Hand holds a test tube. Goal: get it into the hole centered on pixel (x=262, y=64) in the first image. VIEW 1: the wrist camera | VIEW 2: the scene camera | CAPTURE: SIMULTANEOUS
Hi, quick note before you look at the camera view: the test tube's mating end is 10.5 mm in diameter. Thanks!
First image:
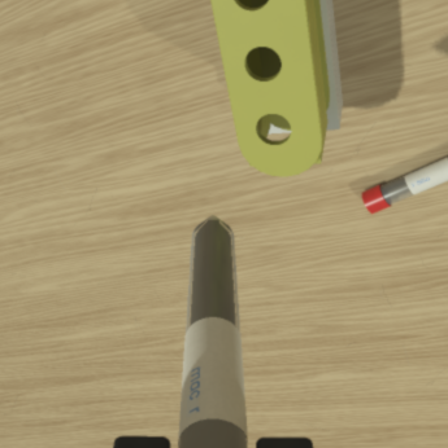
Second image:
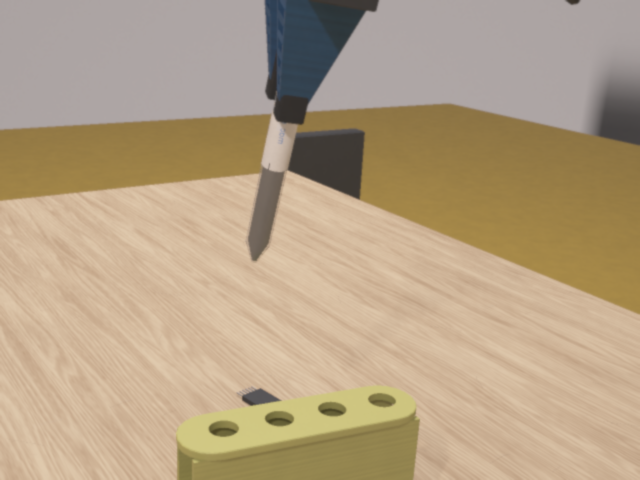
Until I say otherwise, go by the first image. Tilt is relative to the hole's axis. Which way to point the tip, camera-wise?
Toward the camera.

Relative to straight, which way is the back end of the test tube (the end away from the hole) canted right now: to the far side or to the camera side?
Camera side

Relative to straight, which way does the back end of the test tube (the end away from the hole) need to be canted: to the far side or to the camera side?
Far side

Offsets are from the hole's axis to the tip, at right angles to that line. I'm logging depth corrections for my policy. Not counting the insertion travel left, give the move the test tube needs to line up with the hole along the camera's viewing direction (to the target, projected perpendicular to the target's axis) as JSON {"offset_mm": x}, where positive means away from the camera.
{"offset_mm": -13.1}

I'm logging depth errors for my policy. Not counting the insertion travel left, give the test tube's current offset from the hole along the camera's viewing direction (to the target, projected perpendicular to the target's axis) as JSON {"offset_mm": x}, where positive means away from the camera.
{"offset_mm": 13.1}

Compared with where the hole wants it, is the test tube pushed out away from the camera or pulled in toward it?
Pushed out

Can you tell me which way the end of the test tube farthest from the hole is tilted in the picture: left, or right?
Right

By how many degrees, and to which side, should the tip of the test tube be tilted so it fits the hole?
11° to the right
